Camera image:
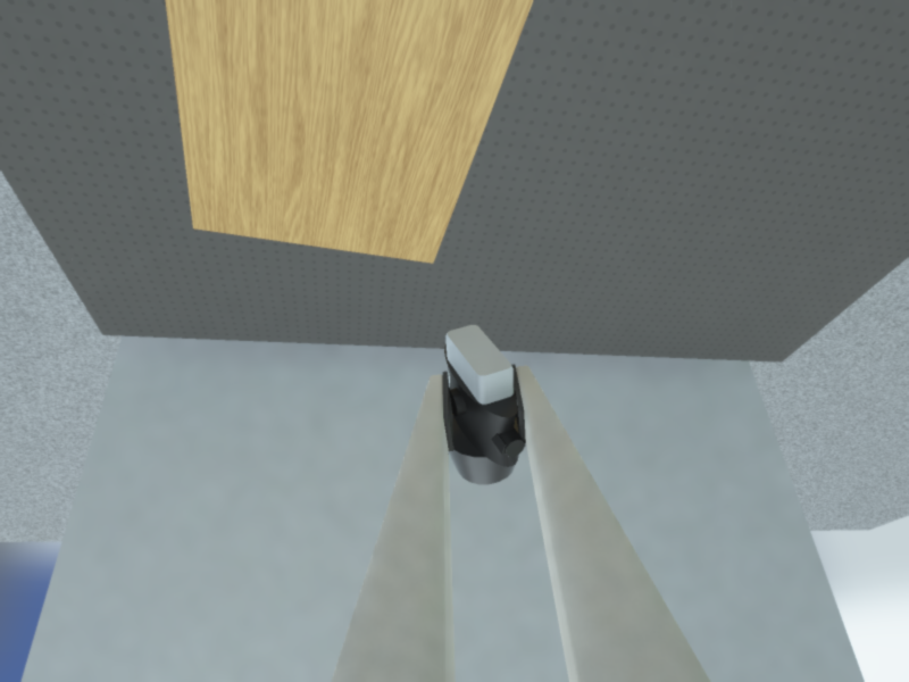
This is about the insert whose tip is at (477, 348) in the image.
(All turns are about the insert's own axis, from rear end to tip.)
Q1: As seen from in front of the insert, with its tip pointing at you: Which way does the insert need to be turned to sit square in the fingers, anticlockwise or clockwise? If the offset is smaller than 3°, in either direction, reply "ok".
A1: clockwise
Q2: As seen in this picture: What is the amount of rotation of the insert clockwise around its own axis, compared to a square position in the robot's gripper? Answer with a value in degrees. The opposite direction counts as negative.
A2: -21
